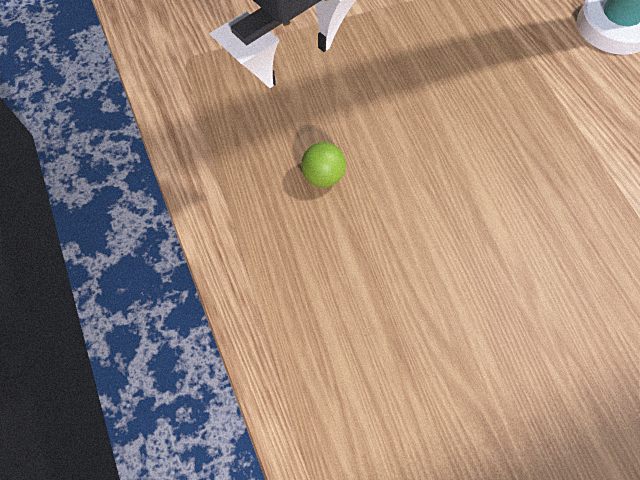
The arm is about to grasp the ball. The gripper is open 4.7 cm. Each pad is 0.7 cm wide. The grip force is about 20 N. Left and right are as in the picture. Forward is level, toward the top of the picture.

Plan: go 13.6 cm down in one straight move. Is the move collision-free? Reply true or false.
false
